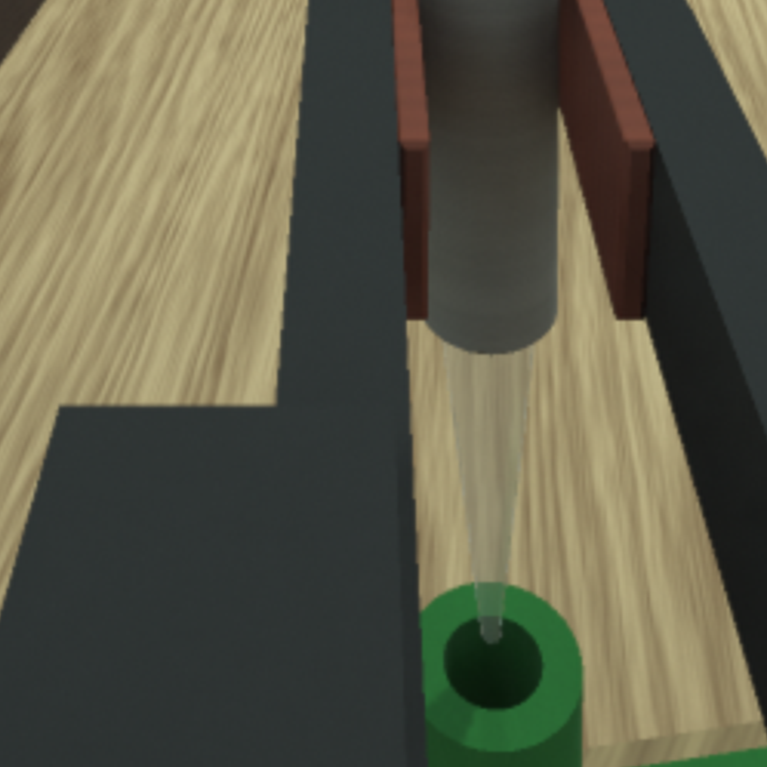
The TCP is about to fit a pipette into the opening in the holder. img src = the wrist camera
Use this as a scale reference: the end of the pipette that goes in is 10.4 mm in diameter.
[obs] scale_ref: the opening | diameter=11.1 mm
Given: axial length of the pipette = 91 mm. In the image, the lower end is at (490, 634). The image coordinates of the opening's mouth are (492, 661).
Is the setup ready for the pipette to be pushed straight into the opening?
Yes. It's lined up and straight, so push it straight in.
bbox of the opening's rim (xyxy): [443, 615, 542, 710]
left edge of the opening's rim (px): (443, 658)
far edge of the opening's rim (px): (492, 615)
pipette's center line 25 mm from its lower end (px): (489, 447)
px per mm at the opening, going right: 9.0
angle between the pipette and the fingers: 90.1°
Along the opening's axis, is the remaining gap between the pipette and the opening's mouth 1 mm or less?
no
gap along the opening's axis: 3.5 mm
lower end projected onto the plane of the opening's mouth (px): (490, 659)
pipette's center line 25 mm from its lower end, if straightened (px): (489, 447)
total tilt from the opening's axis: 0.0°
